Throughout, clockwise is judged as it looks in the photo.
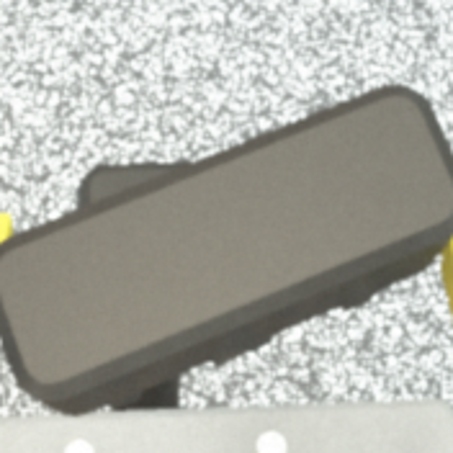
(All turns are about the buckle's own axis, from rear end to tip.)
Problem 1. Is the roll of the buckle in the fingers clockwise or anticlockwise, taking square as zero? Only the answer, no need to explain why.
anticlockwise
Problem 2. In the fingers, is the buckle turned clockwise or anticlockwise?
anticlockwise
